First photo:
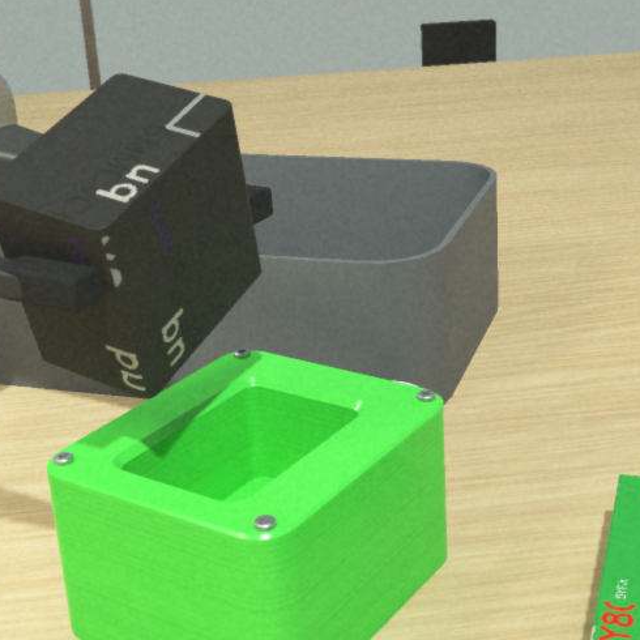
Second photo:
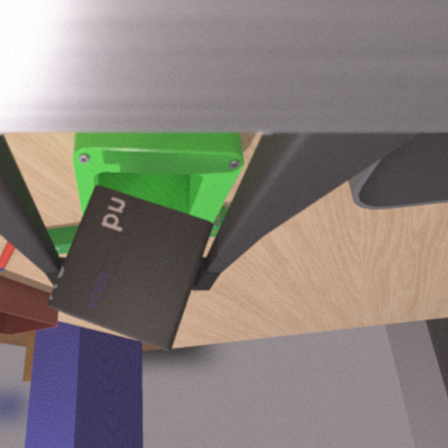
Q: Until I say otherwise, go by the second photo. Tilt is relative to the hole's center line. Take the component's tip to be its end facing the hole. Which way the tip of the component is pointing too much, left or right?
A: It points too much to the right.
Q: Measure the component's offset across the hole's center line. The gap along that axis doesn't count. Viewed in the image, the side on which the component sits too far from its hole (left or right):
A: Right
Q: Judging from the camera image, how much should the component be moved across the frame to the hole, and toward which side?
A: 1.8 mm toward the left
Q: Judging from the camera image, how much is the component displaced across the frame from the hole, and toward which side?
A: 1.8 mm toward the right
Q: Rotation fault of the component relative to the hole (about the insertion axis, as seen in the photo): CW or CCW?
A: CCW
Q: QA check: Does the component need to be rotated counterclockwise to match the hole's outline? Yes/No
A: No
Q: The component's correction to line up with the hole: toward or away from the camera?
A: Away
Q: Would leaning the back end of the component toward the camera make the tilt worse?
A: No
